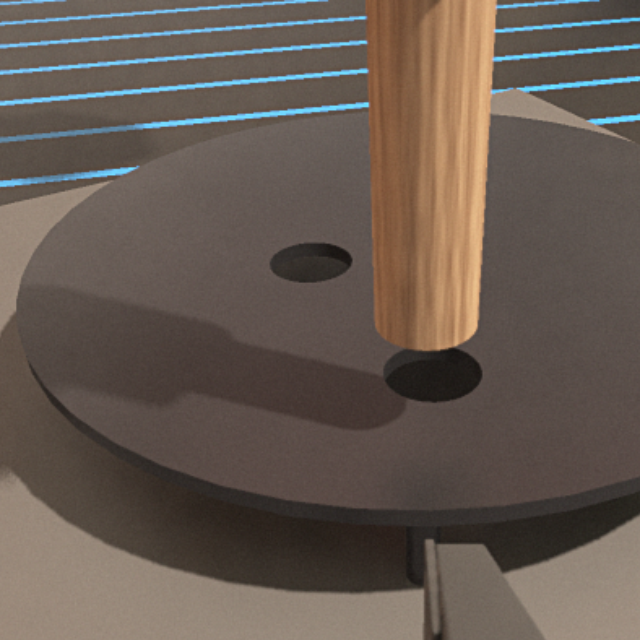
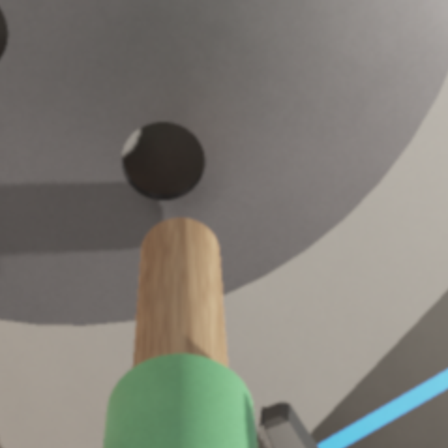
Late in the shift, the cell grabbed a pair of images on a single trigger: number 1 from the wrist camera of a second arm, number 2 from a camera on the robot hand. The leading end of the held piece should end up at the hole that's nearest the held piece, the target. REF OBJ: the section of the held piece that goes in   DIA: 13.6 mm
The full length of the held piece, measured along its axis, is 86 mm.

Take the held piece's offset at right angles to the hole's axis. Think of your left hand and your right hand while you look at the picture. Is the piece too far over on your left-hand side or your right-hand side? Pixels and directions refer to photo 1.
It's too far over on the left-hand side.
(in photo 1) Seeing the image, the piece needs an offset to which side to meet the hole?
The right
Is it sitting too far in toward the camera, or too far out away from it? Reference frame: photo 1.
Too far in toward the camera
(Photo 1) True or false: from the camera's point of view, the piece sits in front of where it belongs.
True
